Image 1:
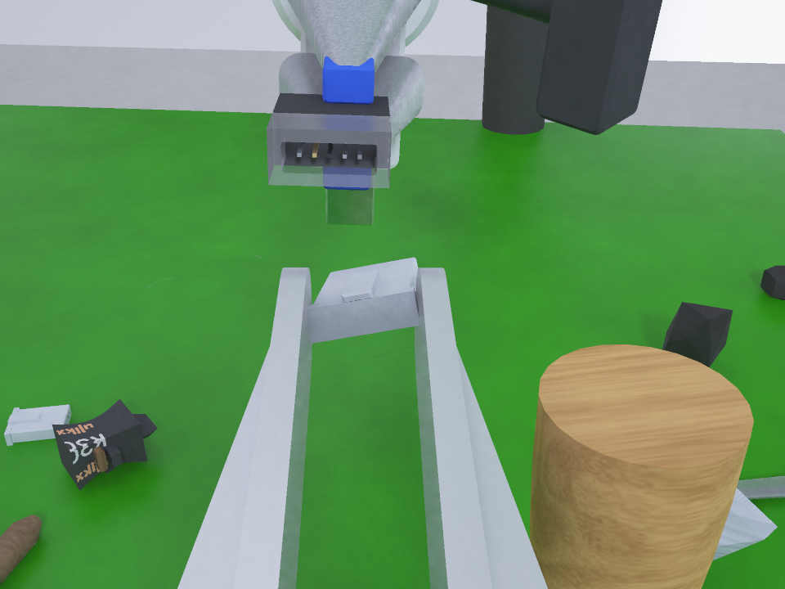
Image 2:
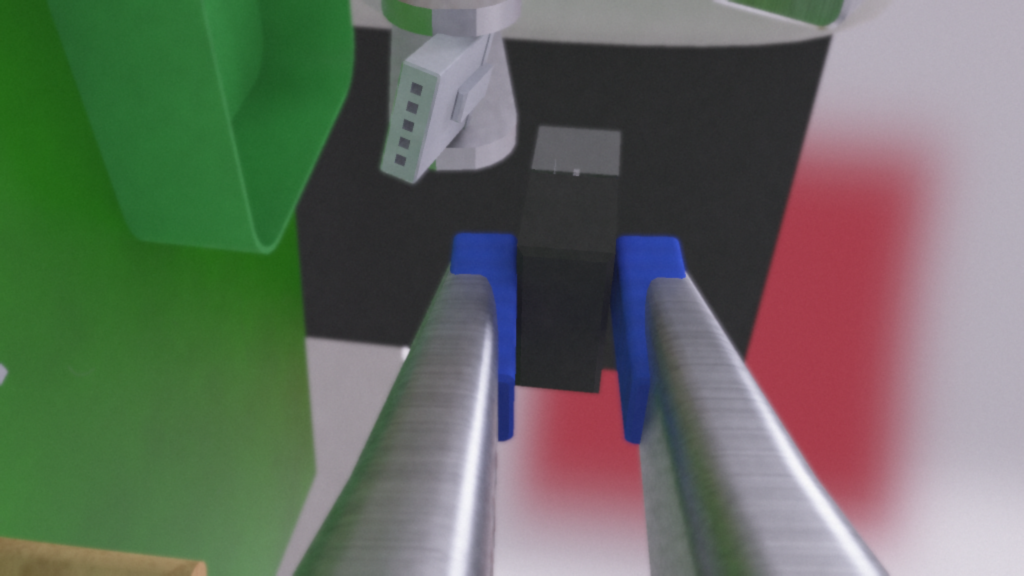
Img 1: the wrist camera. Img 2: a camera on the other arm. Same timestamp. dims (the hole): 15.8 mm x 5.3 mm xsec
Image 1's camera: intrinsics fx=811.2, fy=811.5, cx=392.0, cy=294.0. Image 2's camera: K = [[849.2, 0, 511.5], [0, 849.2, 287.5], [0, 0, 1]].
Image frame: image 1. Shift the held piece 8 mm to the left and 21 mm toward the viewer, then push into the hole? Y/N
No. Swing the held piece's back end 7° to the right and 10° away from the viewer, pivoting on its leading end. Roll it 14° clockwise, as seen from its back end. Then make that move, and guide it straight in.
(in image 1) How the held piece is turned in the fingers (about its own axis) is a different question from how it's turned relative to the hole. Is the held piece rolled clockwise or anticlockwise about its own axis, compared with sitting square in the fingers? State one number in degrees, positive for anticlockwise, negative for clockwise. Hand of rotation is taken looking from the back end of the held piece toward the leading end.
12
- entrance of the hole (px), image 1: (329, 158)
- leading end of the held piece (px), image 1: (375, 277)
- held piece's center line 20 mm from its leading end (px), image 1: (362, 314)
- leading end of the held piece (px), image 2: (408, 125)
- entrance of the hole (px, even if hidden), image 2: (574, 199)
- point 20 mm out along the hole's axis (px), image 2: (583, 120)
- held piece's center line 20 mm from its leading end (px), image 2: (462, 72)
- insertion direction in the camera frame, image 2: [-0.12, 0.65, -0.75]
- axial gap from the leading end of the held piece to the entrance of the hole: 1 mm
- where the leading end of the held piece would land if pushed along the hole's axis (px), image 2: (406, 130)
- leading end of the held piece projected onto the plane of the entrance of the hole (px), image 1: (375, 275)
